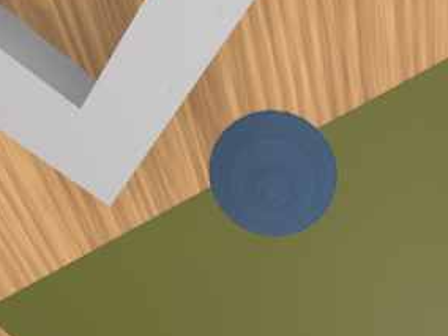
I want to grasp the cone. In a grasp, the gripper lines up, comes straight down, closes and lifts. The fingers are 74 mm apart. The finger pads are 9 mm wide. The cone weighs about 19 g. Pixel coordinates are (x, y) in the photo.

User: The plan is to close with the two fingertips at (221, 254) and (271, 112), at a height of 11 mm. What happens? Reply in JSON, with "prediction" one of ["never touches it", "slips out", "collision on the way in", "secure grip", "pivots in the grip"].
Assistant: {"prediction": "slips out"}
